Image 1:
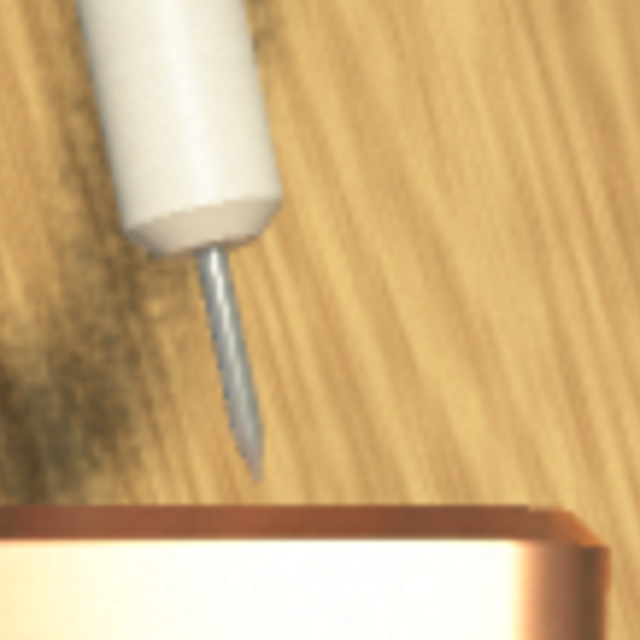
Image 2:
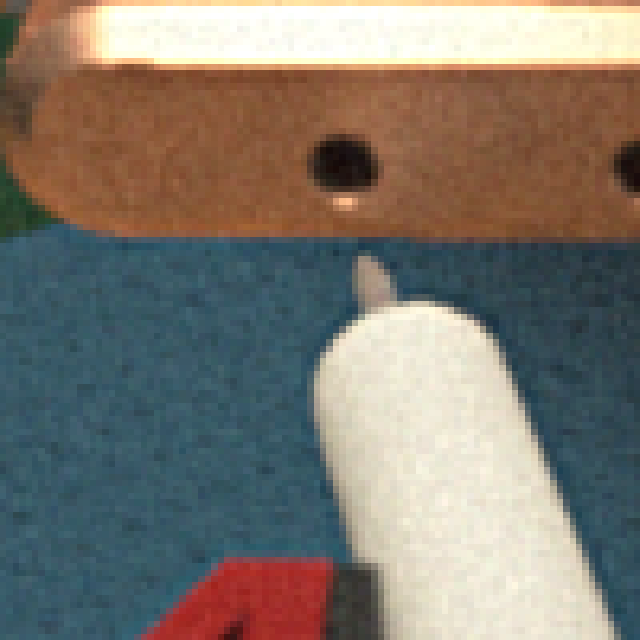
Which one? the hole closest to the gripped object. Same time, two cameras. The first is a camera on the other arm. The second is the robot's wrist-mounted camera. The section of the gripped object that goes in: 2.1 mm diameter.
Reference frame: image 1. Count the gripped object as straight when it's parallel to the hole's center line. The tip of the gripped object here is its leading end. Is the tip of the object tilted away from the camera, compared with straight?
Yes

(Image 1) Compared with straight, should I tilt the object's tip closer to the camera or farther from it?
Closer to the camera.

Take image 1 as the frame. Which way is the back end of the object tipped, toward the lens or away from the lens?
Toward the lens

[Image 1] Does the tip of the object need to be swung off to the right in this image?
No.

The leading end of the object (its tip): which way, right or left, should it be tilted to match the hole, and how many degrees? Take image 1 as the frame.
Left, 12°

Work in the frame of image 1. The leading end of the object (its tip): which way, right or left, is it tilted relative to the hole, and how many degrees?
Right, 12°

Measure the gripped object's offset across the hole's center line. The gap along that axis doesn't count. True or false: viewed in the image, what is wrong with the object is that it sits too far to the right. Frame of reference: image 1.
False

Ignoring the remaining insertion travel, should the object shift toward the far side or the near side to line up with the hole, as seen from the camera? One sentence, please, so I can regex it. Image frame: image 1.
It should shift toward the near side.

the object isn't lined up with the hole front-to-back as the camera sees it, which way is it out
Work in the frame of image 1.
back, away from the camera

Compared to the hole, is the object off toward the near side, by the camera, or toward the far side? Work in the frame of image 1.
Toward the far side, 4.6 mm.
